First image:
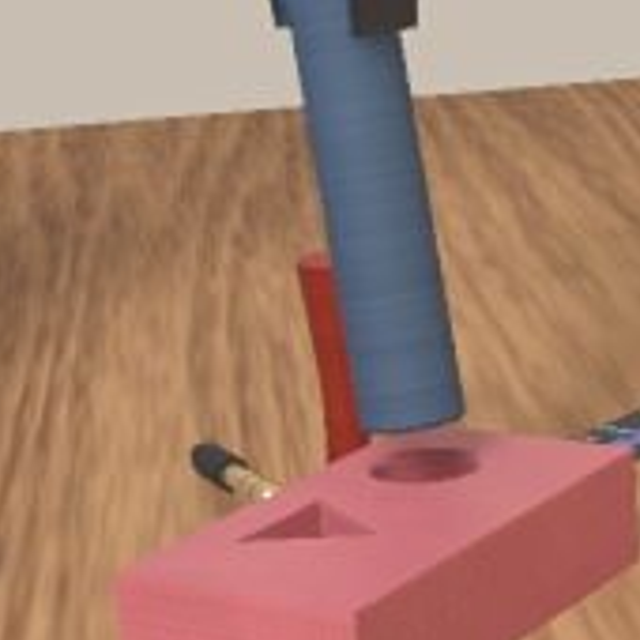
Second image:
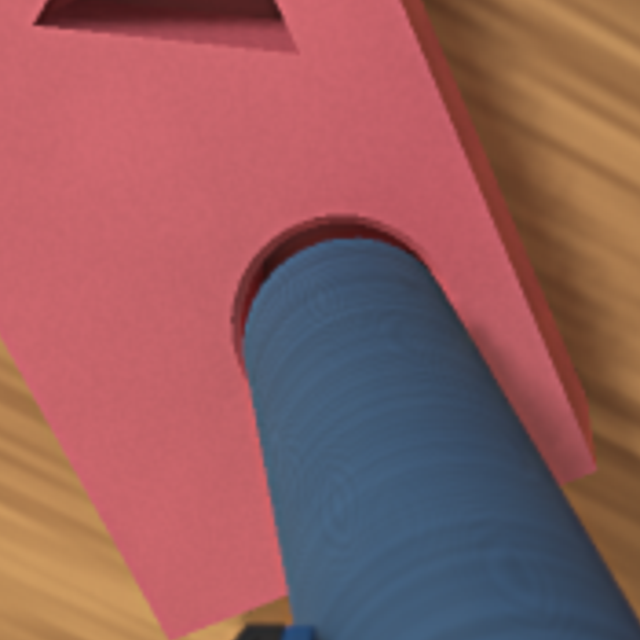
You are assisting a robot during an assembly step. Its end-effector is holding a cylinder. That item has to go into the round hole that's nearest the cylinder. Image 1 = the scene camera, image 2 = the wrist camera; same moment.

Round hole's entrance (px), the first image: (425, 465)
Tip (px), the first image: (414, 425)
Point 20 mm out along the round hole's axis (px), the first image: (419, 386)
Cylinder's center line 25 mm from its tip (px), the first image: (397, 324)
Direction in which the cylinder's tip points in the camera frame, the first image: [0.17, 0.98, 0.07]
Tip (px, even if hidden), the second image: (349, 343)
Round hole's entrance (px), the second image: (343, 329)
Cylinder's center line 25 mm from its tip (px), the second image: (373, 406)
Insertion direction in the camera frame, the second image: [0.06, -0.47, 0.88]
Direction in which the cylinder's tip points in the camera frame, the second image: [-0.11, -0.45, 0.88]
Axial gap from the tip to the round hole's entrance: 10.3 mm
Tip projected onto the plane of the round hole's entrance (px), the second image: (355, 319)
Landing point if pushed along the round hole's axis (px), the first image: (417, 465)

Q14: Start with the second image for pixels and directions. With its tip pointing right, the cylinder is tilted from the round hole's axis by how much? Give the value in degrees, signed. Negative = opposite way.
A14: -10

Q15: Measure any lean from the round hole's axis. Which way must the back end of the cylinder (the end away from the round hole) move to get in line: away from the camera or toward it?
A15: Away from the camera

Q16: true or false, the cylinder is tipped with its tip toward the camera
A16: false

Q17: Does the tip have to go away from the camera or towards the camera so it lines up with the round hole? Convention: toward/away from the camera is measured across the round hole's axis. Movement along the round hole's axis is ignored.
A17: Away

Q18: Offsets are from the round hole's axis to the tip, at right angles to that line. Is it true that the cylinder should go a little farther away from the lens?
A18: Yes

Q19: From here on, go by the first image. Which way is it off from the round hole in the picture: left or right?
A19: Left

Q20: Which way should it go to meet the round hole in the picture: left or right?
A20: Right

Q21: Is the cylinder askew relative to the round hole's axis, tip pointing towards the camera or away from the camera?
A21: Towards

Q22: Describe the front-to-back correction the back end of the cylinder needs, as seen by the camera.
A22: Leaning toward the camera
